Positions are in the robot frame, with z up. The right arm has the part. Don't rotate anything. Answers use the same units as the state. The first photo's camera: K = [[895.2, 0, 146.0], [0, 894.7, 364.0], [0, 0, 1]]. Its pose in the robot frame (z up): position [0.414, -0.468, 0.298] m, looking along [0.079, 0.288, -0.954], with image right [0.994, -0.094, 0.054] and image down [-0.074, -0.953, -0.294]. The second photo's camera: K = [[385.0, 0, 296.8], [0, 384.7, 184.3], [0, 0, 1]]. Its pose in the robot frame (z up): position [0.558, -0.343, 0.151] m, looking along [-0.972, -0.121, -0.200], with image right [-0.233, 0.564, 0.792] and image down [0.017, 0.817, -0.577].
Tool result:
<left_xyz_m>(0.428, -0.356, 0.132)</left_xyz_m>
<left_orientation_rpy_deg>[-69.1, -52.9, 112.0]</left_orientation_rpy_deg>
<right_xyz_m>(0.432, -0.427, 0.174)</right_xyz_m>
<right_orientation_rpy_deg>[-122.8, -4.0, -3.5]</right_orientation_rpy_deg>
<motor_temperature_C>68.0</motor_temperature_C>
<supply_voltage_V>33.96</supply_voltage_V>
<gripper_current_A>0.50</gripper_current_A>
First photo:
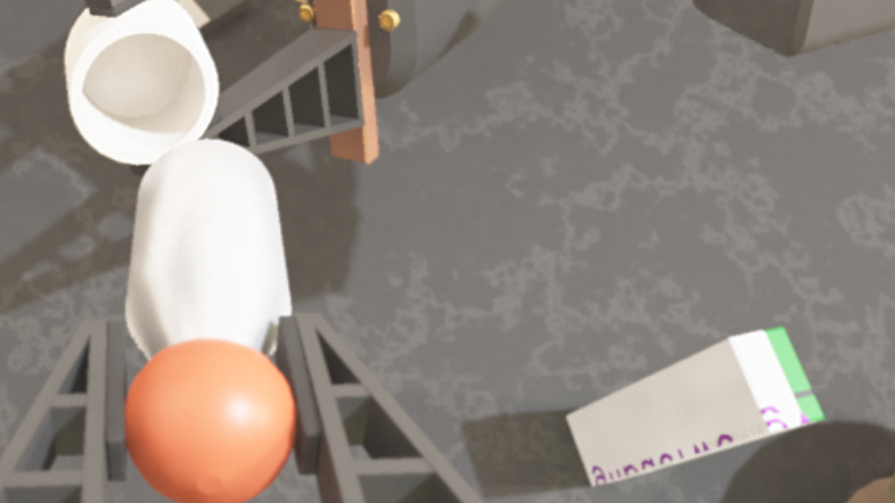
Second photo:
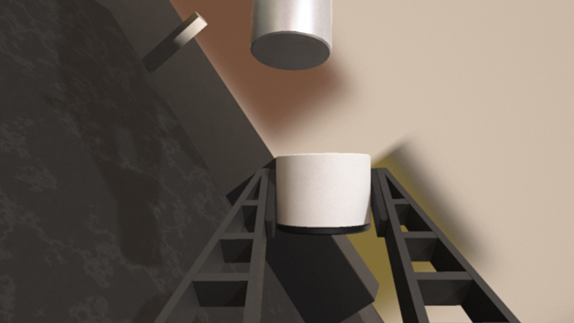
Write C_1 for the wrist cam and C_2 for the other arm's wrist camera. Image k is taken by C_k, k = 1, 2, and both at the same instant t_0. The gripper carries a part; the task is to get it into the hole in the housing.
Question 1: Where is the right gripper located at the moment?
(0.432, -0.427, 0.174)
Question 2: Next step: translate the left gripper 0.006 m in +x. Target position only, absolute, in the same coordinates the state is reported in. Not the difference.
(0.434, -0.356, 0.132)
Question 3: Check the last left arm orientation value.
[-69.1, -52.9, 112.0]
